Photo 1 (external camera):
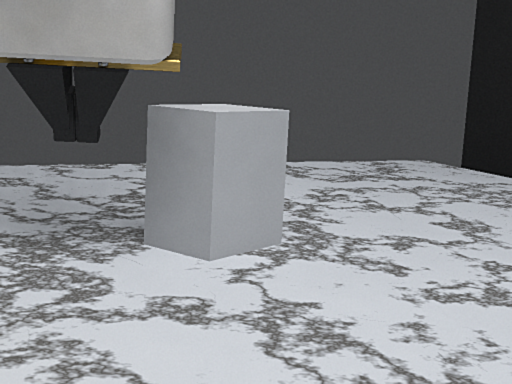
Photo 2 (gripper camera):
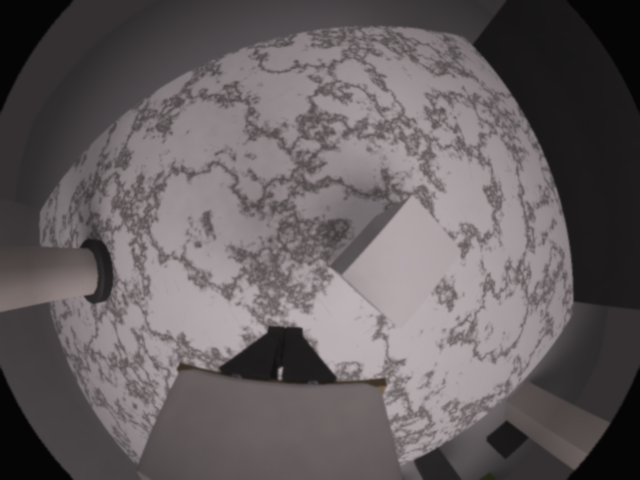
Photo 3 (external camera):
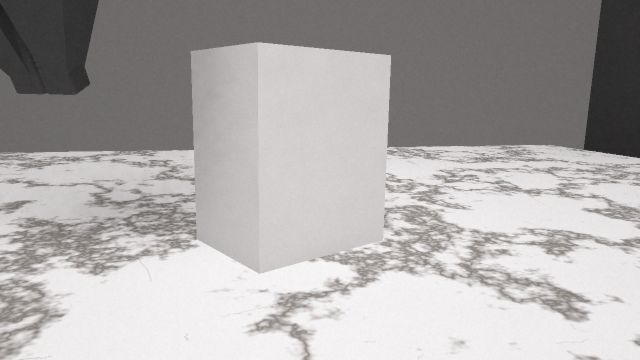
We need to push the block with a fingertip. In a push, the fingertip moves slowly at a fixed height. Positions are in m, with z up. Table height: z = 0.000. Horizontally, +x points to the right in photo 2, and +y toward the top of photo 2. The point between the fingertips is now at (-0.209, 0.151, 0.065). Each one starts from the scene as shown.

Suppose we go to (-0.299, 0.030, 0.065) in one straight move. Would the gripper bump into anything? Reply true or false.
false

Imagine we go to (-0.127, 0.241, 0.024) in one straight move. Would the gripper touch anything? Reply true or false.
true

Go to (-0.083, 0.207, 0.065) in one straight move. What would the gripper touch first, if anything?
The block
